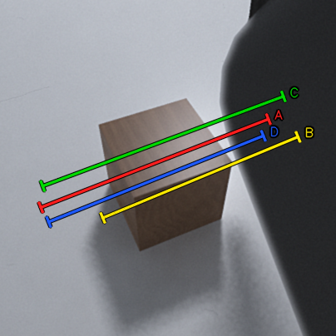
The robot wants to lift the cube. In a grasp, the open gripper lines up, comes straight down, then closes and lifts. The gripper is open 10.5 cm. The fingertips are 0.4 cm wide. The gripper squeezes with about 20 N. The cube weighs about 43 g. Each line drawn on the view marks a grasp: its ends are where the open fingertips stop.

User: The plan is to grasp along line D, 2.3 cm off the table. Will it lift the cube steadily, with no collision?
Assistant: Yes.
